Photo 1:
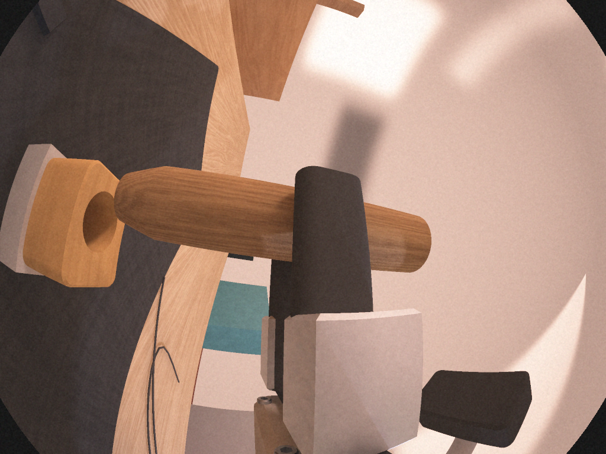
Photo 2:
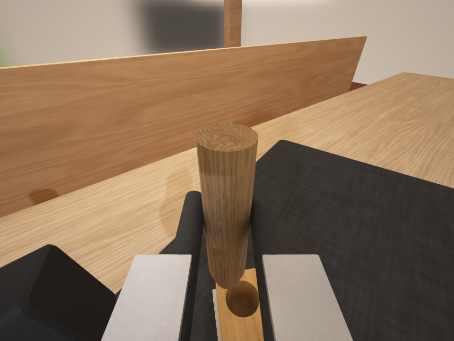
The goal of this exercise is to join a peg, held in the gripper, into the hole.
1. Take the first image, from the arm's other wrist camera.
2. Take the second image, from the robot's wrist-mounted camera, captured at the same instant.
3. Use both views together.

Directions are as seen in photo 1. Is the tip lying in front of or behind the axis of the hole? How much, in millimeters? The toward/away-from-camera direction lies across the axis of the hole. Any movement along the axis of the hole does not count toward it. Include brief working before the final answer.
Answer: Photo 1: tip at (127, 197), hole at (101, 222)
Photo 2: tip at (227, 276), hole at (242, 297)
Let g be the gap along the axis, d the offset away from photo 1's camera, and s the offset downward in photo 1
s ≈ -10.1 mm
In photo 1 it looks 7.3 mm out along the axis: 0.78 g + 0.62 d + 0.04 s = 7.3
In photo 2 it looks -11.5 mm across the axis (right is positive): 0.86 d + 0.52 s = -11.5
Solving: g = 15.7 mm, d = -7.3 mm
=> In front, 7.3 mm
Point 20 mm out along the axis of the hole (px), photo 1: (142, 231)
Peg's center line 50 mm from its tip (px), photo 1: (274, 221)
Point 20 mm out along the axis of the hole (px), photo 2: (243, 283)
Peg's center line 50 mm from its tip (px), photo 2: (227, 228)
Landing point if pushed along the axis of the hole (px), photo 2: (227, 287)
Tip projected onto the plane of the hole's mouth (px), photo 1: (95, 192)
